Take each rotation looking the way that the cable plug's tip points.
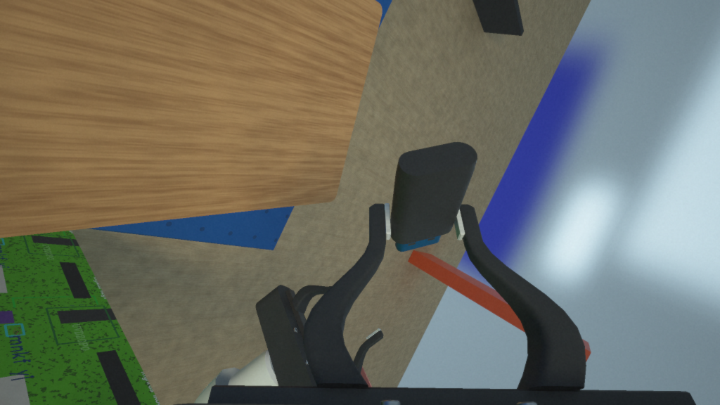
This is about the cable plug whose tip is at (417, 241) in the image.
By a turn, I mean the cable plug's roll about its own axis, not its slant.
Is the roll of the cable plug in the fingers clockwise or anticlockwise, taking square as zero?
Anticlockwise
